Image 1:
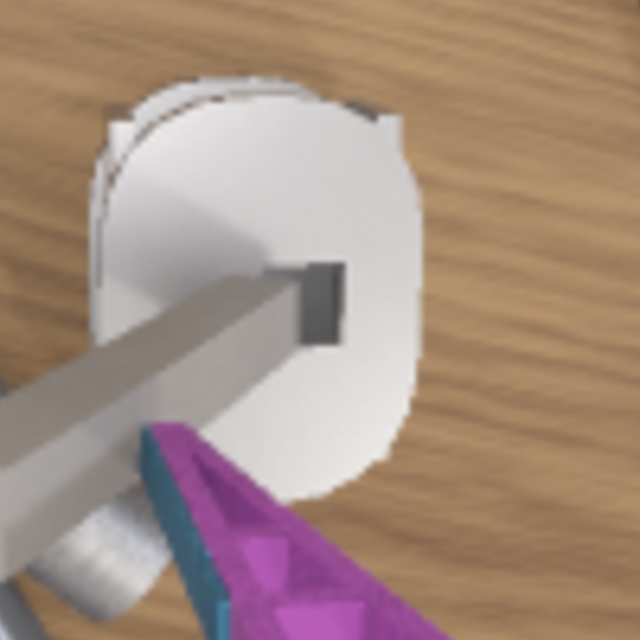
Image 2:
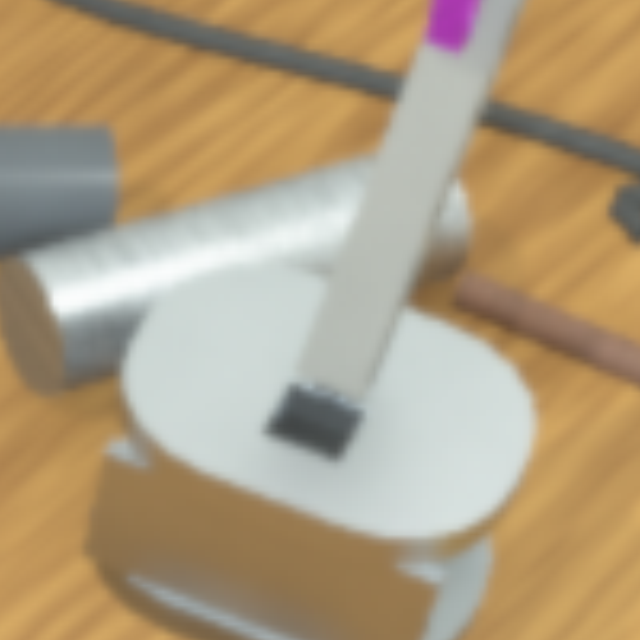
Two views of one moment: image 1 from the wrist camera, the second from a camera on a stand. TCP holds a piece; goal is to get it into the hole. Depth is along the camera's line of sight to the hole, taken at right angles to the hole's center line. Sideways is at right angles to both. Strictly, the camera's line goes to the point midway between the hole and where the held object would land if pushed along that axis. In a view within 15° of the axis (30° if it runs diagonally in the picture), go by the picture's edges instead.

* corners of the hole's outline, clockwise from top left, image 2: [291, 381], [366, 410], [338, 462], [262, 432]
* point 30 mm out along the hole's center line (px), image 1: [349, 365]

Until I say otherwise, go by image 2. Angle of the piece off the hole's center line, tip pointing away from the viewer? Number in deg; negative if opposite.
-26

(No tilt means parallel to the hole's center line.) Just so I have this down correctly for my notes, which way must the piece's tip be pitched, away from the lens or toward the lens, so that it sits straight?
Away

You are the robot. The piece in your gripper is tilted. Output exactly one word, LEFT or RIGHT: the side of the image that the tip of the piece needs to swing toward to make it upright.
RIGHT

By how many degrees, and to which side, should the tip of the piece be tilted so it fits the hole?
5° to the right
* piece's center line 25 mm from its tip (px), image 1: [197, 357]
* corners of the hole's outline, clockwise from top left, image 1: [262, 266], [344, 264], [341, 344], [260, 347]
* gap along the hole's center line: 4 mm
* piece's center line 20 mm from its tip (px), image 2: [383, 251]
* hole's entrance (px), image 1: [302, 306]
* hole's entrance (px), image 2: [314, 421]

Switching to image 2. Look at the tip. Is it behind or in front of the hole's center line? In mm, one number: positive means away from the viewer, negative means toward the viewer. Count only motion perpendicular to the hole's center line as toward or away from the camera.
6

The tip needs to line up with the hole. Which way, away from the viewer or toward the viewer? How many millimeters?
6 mm toward
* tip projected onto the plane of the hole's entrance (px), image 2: [329, 393]
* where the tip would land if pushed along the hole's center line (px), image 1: [257, 308]
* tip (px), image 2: [334, 376]
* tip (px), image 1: [261, 314]
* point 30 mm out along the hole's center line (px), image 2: [354, 277]
